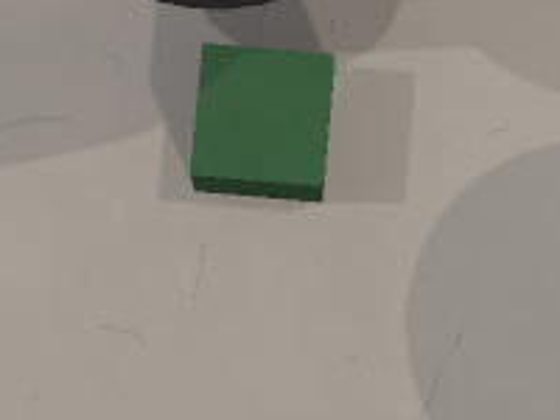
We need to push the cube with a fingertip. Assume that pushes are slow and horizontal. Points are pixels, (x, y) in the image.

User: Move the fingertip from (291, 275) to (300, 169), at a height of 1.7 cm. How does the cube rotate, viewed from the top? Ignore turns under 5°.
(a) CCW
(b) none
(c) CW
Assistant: a
